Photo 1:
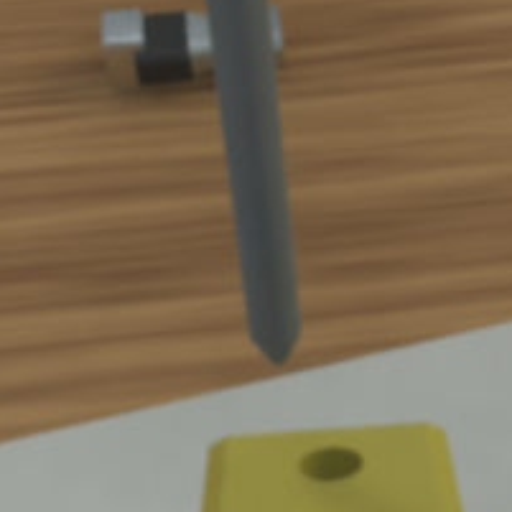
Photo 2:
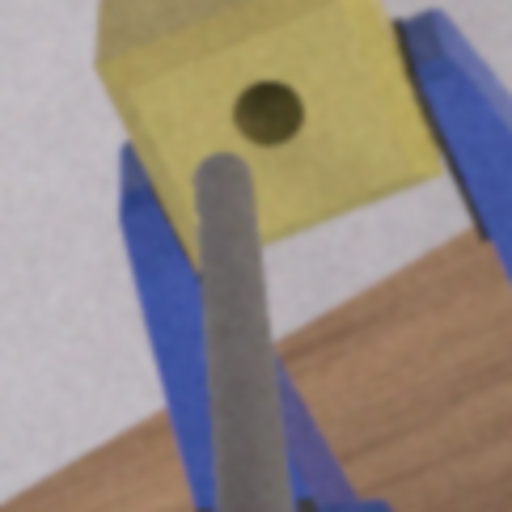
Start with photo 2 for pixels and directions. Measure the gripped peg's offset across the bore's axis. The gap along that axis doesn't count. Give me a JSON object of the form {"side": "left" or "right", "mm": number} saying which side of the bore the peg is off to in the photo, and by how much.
{"side": "left", "mm": 4.3}
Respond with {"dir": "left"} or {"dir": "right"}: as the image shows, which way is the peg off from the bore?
{"dir": "left"}
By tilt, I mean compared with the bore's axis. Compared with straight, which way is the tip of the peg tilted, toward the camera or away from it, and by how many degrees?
Toward the camera, 4°
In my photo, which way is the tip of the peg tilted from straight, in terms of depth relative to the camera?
Toward the camera
